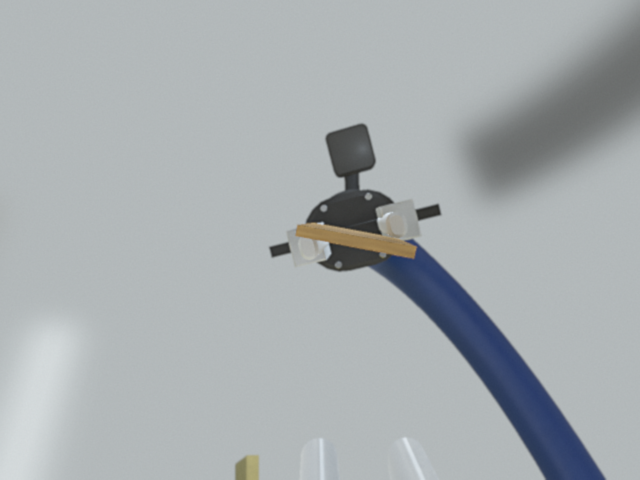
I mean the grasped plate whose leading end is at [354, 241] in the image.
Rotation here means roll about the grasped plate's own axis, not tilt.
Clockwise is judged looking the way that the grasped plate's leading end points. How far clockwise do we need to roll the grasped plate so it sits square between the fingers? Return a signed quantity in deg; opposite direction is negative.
25

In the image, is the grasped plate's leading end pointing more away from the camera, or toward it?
toward

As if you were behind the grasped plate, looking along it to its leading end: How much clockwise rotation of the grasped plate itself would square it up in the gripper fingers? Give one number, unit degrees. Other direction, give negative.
25
